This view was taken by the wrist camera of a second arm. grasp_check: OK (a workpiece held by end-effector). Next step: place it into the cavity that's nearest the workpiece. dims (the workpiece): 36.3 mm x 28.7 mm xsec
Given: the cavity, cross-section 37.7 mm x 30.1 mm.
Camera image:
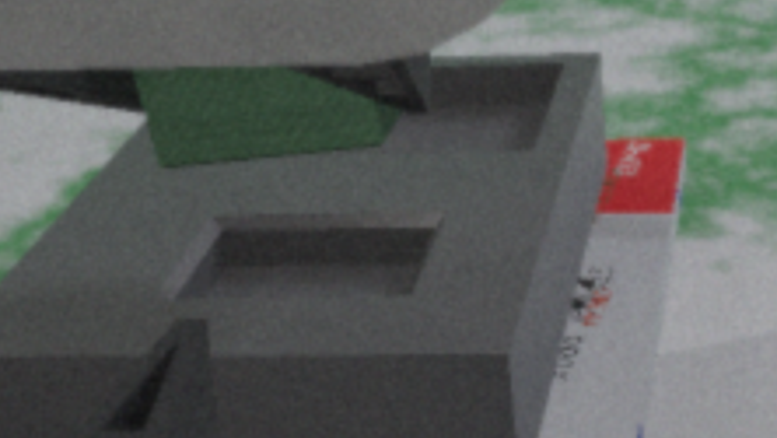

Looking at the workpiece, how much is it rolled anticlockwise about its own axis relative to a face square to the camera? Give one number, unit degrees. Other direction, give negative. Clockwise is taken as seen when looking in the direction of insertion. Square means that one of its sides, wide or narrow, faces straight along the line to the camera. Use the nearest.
-20

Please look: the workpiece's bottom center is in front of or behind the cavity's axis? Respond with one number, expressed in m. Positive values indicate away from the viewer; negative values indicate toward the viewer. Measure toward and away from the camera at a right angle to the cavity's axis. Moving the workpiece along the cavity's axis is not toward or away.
-0.0003

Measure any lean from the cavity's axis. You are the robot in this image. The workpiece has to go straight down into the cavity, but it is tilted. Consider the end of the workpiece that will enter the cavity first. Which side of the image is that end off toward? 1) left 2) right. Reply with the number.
2

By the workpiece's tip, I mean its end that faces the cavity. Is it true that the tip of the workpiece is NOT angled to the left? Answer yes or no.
yes

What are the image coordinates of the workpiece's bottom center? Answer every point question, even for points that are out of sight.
(296, 126)

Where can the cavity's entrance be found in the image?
(305, 253)

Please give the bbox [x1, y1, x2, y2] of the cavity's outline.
[168, 216, 434, 293]

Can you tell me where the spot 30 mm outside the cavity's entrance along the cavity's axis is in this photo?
(282, 78)

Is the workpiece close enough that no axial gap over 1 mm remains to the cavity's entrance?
no

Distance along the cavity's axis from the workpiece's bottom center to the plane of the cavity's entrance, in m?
0.0220 m

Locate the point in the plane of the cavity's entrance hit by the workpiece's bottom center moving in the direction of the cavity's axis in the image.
(312, 253)

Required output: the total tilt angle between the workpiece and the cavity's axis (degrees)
5 deg
